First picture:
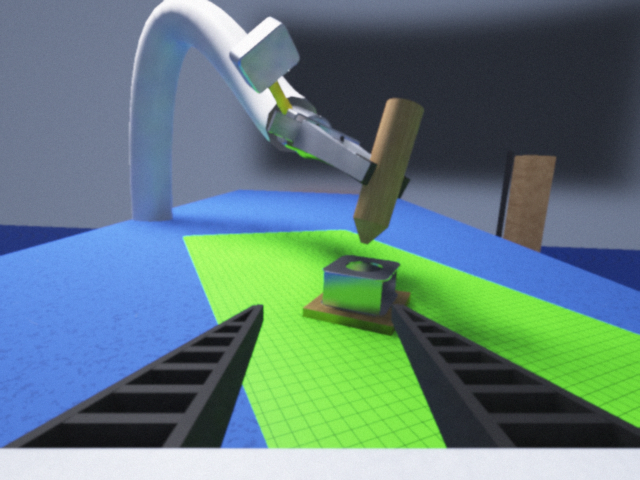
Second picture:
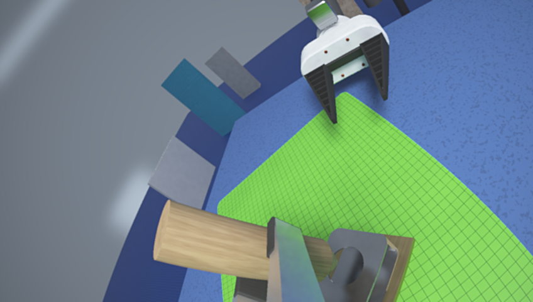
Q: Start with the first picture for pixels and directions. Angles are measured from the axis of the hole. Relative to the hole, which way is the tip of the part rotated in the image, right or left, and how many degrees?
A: Left, 13 degrees
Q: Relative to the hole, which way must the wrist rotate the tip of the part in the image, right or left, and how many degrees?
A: Right, 13 degrees
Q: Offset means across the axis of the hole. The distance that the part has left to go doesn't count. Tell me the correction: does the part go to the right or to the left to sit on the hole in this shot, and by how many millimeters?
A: To the right, 2 millimeters
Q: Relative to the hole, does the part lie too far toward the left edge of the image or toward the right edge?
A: It lies too far toward the left edge.
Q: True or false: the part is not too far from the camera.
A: False
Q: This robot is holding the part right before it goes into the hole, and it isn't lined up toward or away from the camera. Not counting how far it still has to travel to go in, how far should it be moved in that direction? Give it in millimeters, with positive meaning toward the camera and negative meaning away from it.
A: +3 mm
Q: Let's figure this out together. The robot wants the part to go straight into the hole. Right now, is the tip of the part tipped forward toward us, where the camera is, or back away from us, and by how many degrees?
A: Forward toward us, 11 degrees.
